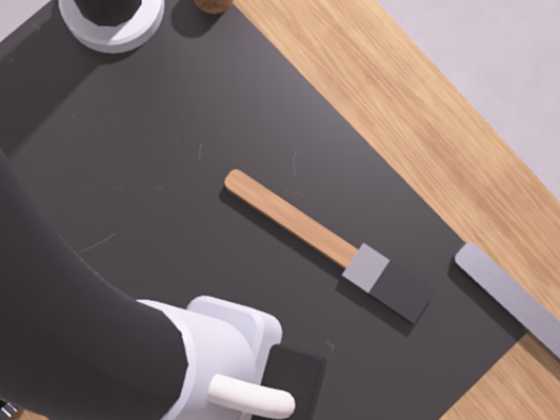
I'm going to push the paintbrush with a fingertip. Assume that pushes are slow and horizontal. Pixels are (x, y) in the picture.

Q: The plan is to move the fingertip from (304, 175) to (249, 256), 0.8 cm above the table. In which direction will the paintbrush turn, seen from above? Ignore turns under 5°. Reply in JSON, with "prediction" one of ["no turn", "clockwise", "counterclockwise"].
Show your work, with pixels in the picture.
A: In the picture, it goes mostly down.
The center of mass is at (338, 250).
The push's line passes left of the center of mass.
Pushing down, left of the center of mass, turns it counterclockwise.
Answer: {"prediction": "counterclockwise"}
